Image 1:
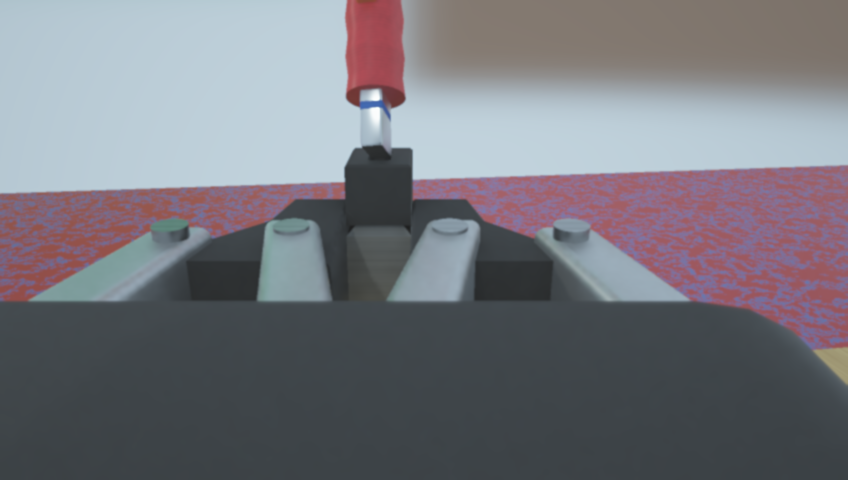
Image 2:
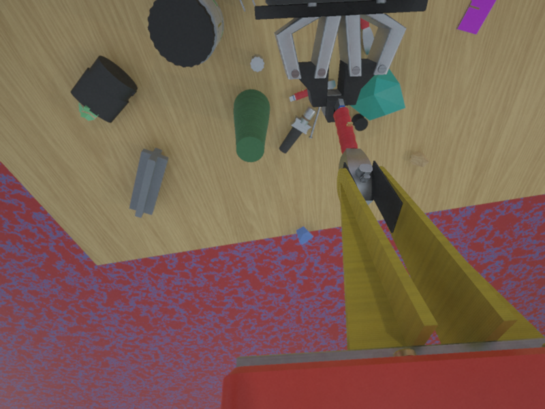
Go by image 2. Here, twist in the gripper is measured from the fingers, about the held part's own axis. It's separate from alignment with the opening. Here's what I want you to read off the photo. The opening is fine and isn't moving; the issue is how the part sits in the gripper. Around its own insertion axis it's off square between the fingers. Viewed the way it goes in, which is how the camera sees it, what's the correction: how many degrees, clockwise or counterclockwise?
8.8 degrees counterclockwise
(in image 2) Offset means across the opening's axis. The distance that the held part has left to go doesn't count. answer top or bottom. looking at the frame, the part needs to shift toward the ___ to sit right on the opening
bottom
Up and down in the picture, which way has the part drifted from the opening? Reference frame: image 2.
Up
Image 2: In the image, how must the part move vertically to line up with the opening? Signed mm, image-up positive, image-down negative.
-6.0 mm
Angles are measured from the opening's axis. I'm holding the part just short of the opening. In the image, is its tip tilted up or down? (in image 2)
Up
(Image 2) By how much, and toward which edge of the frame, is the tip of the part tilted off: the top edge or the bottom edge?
27.4° toward the top edge
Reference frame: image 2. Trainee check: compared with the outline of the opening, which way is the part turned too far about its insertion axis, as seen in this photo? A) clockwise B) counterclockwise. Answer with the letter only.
A
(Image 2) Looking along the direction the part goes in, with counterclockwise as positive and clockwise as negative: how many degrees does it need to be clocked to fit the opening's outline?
8.4°
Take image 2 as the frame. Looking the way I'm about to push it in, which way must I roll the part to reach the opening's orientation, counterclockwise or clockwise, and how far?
Counterclockwise, 8.4°.
